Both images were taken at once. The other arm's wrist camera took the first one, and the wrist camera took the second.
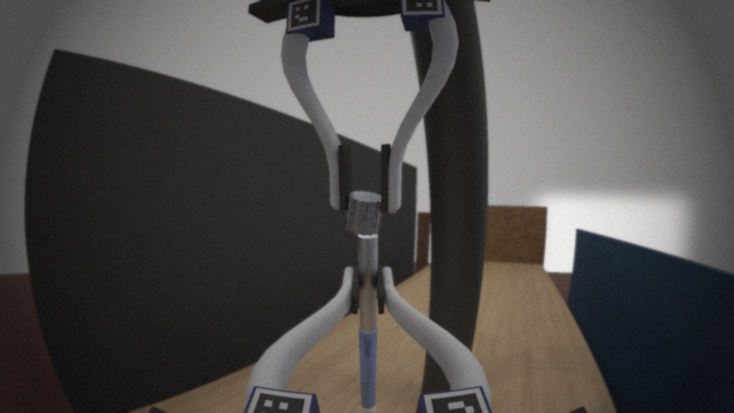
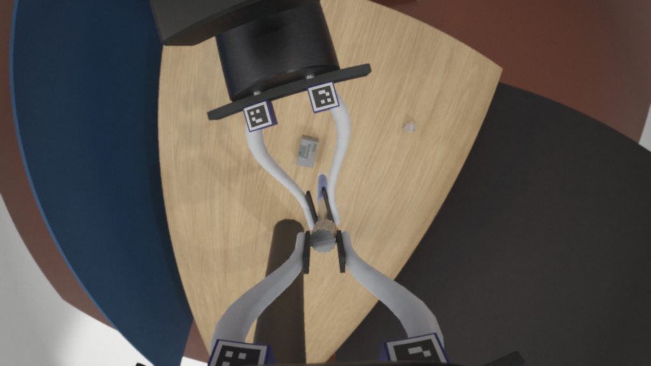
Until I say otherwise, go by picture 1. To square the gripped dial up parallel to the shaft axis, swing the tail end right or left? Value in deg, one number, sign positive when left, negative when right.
7
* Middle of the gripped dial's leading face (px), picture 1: [362, 228]
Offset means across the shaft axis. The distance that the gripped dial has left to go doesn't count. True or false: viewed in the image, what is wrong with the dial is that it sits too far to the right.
False
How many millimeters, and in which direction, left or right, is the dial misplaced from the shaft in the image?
2.5 mm, left
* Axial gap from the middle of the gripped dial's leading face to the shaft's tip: 5.2 mm
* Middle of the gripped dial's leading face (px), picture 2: [325, 230]
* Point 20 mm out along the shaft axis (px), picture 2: [324, 252]
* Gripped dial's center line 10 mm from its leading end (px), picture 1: [365, 206]
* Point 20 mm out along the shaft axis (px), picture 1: [367, 192]
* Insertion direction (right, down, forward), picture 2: [-0.02, -0.31, 0.95]
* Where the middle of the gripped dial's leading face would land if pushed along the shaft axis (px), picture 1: [362, 239]
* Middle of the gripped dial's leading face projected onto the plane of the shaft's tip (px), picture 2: [325, 226]
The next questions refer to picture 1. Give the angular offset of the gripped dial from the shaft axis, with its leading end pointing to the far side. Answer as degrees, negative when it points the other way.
6
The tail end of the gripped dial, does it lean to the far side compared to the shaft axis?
No
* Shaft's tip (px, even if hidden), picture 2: [324, 234]
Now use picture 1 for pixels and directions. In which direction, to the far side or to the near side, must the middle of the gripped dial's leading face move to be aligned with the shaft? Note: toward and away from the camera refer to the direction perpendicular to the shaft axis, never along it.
Far side
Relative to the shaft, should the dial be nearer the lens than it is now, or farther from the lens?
Farther
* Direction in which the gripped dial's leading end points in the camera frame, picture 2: [0.12, -0.24, 0.96]
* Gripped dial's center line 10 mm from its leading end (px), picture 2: [323, 237]
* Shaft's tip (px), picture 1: [367, 235]
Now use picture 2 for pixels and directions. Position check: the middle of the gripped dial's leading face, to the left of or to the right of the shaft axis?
Right
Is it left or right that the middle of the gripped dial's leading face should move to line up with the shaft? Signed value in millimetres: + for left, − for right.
1.1
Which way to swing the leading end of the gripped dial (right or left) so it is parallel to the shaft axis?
Left
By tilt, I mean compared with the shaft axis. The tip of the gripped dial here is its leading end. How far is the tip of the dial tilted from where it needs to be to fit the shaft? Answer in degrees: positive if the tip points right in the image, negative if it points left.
+8°
